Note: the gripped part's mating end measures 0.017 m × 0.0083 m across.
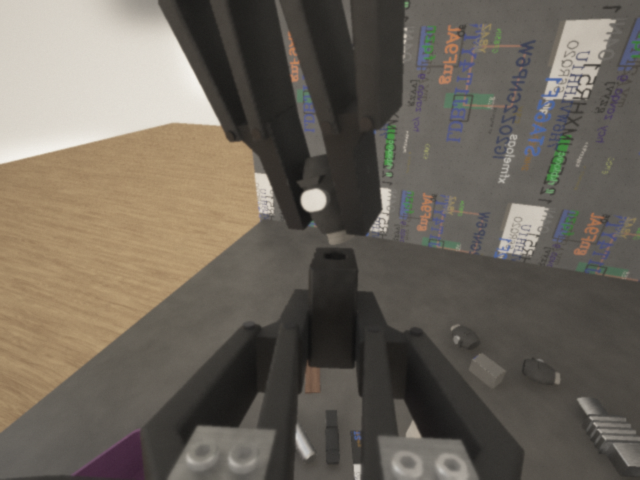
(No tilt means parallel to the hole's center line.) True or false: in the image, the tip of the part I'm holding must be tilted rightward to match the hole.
False
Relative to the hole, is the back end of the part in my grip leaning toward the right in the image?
No
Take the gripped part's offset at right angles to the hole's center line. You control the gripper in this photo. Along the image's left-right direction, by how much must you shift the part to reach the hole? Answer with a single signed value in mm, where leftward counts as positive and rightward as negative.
+3.2 mm
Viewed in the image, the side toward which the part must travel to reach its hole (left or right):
Left
